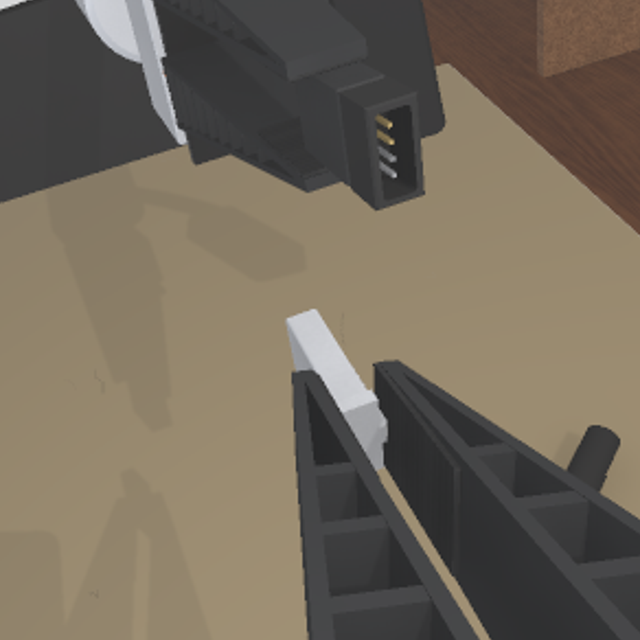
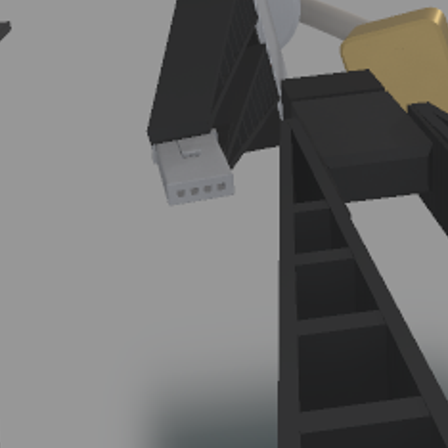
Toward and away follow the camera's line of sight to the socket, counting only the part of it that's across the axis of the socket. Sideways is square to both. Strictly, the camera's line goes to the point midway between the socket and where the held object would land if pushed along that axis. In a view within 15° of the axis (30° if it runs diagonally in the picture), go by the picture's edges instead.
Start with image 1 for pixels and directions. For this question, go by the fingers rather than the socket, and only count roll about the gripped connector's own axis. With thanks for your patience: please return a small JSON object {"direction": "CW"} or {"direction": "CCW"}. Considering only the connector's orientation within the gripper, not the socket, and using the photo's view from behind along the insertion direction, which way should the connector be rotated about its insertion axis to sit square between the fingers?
{"direction": "CW"}

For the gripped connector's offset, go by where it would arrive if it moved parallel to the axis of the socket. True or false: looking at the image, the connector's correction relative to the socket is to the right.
True

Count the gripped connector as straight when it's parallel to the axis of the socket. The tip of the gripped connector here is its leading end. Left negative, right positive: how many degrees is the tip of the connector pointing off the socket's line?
4°

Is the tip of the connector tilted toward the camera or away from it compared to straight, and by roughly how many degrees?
Toward the camera, 6°

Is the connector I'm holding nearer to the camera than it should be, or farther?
It's farther than it should be.

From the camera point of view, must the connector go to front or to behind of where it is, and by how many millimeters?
To front, 14.0 mm

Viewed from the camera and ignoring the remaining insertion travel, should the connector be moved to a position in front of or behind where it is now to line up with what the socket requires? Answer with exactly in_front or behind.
in_front
